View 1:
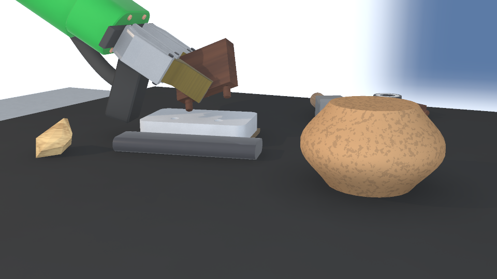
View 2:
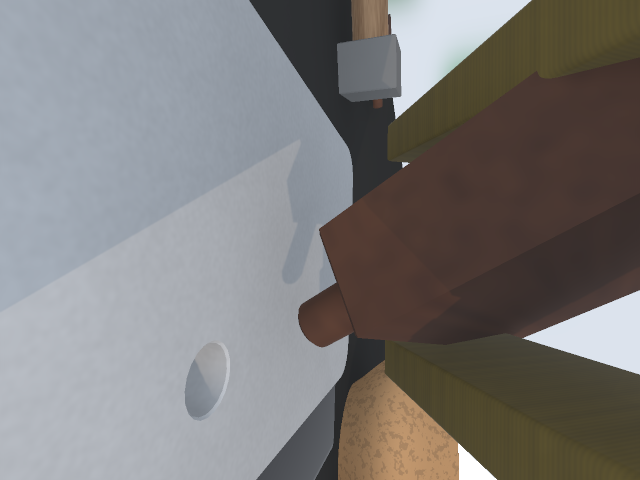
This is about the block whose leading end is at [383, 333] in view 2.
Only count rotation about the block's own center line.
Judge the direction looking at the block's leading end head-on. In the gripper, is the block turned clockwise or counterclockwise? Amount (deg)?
Counterclockwise, 15 degrees

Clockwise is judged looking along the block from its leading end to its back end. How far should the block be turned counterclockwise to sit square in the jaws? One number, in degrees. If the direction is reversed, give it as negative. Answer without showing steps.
-15

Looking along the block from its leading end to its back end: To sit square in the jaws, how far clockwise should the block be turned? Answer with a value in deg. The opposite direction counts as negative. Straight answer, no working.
15
